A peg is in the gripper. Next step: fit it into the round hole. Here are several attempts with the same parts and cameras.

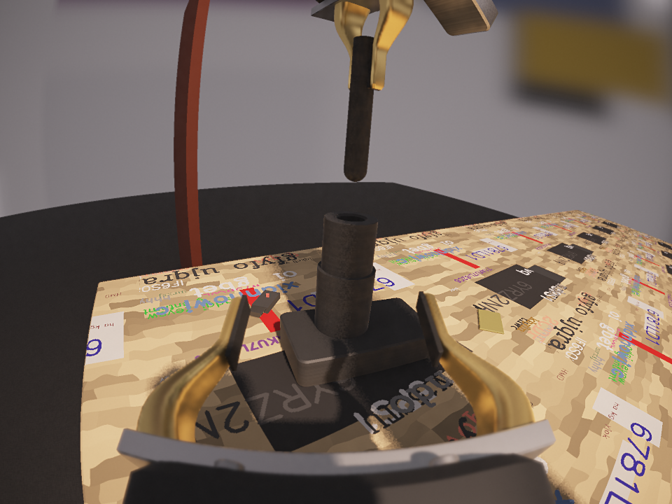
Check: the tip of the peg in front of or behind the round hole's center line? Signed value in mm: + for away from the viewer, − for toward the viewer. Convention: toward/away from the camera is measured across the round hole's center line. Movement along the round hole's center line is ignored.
0.0
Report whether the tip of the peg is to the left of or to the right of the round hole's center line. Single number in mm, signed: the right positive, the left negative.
0.0
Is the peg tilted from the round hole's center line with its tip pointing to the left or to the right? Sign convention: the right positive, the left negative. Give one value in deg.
0
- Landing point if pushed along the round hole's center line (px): (351, 217)

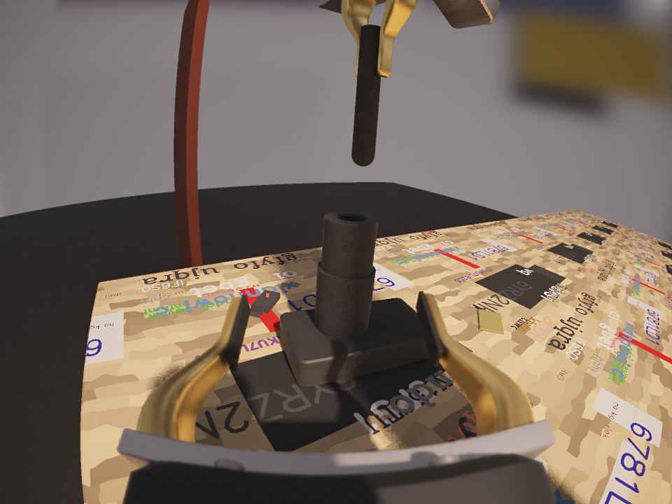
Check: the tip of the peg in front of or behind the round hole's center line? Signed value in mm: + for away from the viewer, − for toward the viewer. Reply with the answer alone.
+2.6
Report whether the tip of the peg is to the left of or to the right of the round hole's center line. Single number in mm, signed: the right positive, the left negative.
+3.3
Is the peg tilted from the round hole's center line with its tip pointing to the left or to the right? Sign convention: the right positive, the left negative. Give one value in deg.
0
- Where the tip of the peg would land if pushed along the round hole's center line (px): (357, 216)

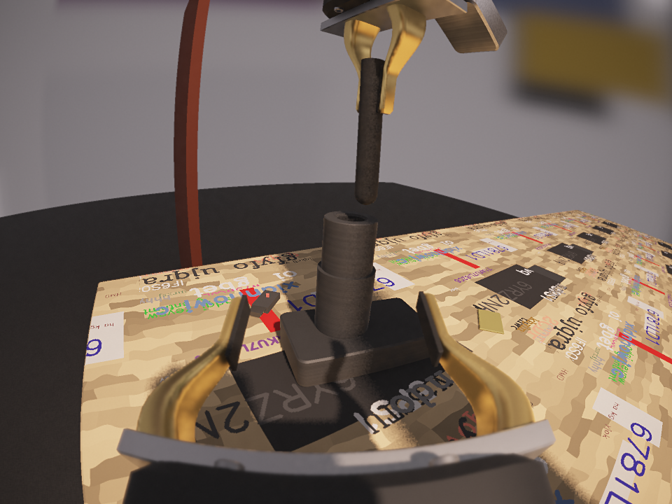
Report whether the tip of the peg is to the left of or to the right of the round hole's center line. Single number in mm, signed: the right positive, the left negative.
+6.5
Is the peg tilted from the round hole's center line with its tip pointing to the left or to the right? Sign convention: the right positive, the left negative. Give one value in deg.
+2
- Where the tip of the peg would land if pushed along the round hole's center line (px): (363, 218)

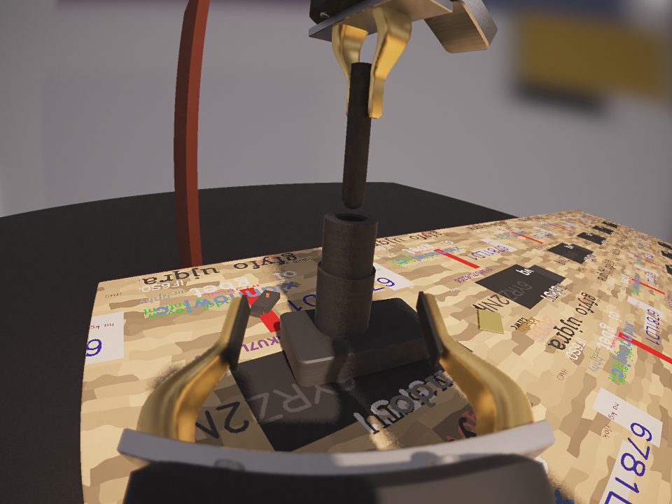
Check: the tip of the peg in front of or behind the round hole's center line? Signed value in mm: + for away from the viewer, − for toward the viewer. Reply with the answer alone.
-0.2
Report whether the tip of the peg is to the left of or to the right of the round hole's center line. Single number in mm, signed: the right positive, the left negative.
0.0
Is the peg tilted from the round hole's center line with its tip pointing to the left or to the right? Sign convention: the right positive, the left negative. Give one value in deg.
0
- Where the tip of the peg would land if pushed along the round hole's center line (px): (351, 217)

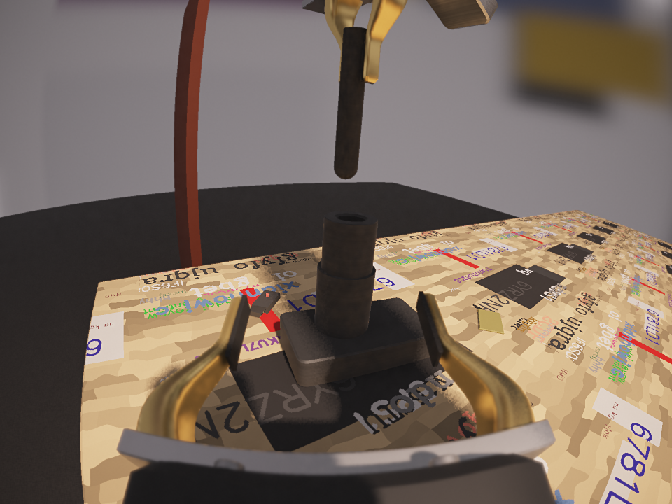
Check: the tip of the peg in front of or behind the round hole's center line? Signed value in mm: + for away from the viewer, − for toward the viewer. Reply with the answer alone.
-2.9
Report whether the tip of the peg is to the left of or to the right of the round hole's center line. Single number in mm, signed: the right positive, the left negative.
-4.8
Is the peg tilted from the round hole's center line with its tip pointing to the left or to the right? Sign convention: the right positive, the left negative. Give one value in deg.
0
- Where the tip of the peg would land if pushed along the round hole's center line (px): (341, 217)

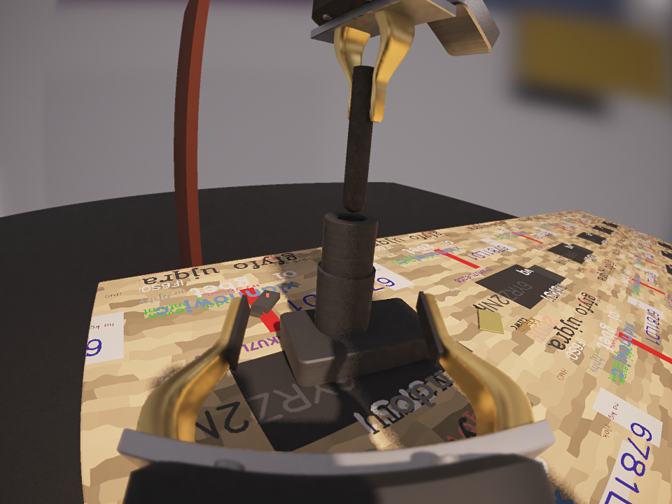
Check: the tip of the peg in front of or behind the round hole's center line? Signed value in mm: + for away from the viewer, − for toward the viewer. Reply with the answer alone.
-0.3
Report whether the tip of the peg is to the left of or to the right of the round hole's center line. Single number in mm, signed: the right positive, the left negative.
+0.6
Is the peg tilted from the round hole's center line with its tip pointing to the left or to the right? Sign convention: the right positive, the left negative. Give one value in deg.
0
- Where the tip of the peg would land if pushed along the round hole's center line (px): (352, 217)

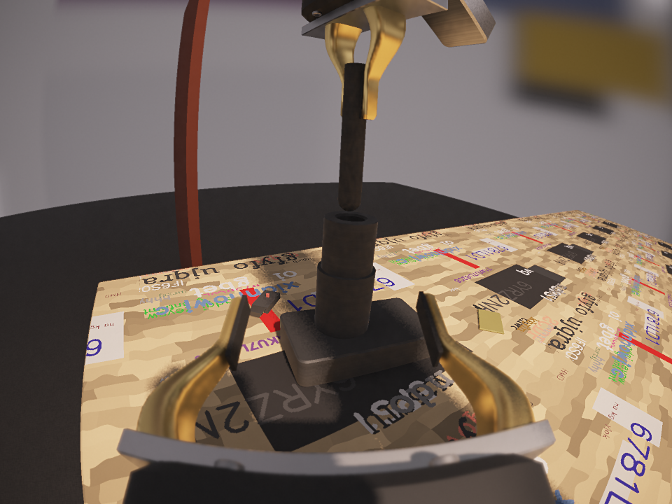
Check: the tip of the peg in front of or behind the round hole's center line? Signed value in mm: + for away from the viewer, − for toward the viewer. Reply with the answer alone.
-0.5
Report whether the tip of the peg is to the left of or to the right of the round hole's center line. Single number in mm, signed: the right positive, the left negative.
-1.5
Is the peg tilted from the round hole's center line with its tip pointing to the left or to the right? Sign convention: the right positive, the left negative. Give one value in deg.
+1
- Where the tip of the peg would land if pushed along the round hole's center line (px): (348, 217)

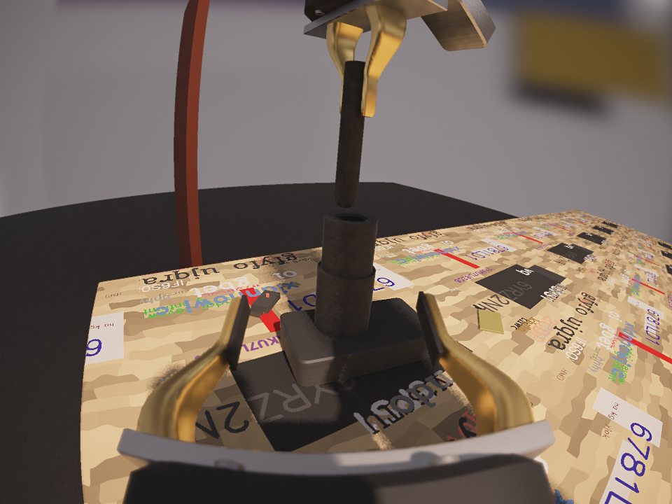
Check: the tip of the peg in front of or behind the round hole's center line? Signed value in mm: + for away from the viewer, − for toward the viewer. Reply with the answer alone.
-0.2
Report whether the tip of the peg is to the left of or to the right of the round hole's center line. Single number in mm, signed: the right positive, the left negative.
-3.7
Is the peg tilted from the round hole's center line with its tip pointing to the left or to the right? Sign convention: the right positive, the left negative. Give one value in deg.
0
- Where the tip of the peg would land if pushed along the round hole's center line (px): (344, 216)
